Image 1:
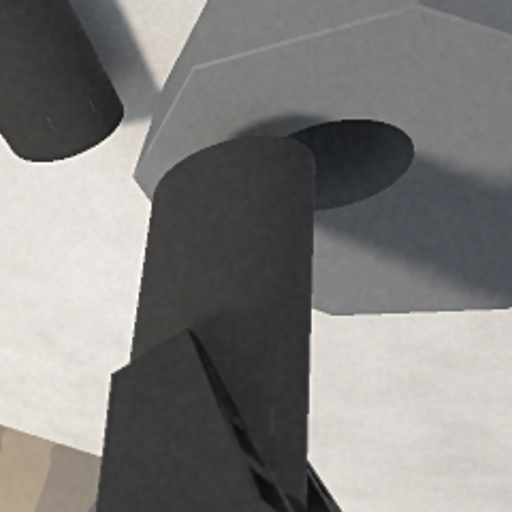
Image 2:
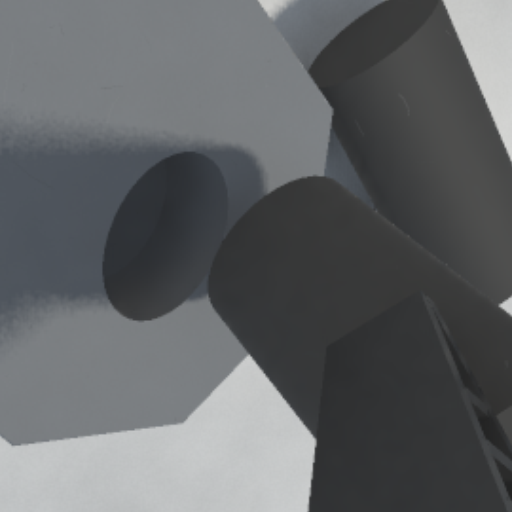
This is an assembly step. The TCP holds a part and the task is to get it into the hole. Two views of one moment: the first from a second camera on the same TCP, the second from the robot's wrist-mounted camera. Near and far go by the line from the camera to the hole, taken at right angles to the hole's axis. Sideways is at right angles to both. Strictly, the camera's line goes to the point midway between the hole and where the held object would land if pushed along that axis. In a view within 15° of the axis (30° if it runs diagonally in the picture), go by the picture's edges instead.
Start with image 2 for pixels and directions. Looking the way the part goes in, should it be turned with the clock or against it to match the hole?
Against it
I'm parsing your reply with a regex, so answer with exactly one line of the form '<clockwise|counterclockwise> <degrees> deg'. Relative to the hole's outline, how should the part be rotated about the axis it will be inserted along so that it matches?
counterclockwise 14 deg
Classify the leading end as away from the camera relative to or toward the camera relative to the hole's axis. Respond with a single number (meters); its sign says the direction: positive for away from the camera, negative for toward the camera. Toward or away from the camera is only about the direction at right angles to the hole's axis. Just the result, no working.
0.0179
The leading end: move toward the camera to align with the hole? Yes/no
Yes
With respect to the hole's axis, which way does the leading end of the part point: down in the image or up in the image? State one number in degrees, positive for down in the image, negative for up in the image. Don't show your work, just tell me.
-10
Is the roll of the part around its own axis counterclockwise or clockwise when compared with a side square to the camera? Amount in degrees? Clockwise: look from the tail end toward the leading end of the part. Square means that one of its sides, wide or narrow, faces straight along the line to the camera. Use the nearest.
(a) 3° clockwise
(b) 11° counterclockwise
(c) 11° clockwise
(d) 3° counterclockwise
d
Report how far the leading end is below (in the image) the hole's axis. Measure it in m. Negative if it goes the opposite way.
-0.0090
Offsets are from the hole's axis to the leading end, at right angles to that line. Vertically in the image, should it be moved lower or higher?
Lower
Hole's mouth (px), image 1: [325, 169]
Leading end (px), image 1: [229, 184]
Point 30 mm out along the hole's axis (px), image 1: [297, 277]
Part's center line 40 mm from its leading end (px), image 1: [216, 329]
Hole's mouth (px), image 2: [166, 238]
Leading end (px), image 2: [278, 250]
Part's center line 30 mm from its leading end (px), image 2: [345, 317]
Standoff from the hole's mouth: 0.0131 m
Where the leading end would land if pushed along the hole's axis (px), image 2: [247, 235]
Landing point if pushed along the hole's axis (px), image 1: [242, 139]
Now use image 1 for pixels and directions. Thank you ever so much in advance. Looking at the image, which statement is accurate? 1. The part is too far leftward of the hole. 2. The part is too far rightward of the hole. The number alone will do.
1
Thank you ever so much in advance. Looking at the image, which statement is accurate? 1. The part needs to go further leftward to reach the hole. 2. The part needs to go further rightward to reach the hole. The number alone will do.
2
